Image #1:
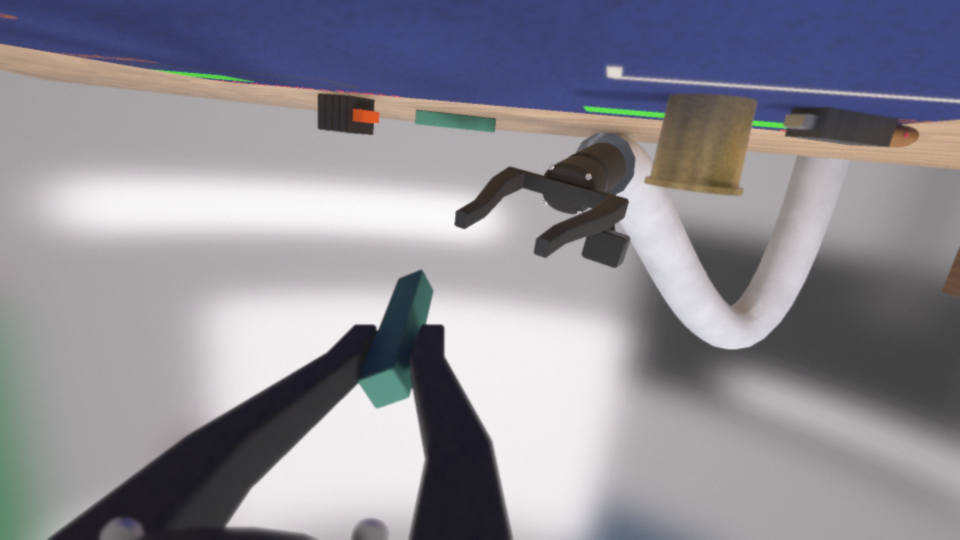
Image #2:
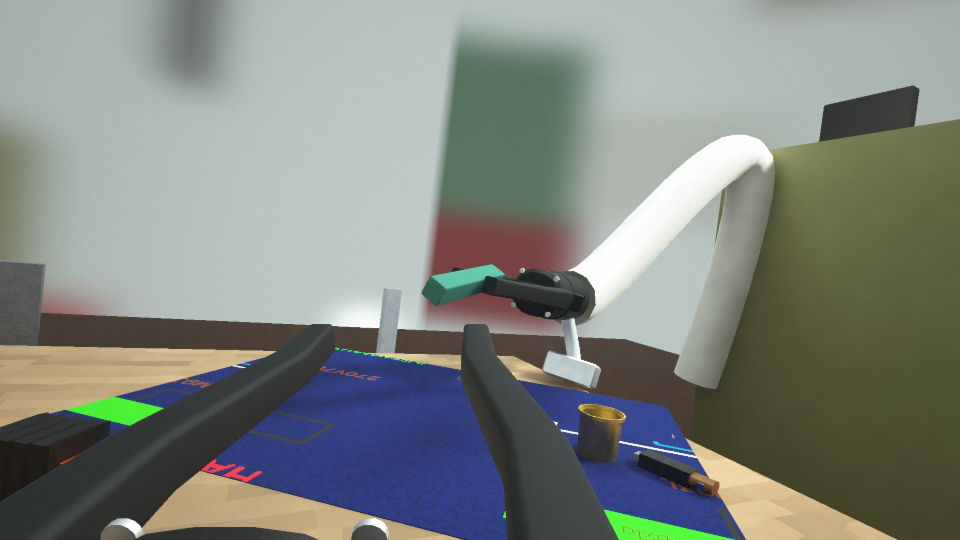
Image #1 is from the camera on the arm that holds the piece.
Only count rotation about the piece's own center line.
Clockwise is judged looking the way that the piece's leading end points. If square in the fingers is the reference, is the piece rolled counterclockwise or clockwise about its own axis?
counterclockwise

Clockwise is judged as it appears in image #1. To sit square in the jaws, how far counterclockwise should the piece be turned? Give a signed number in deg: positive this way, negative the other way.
-24
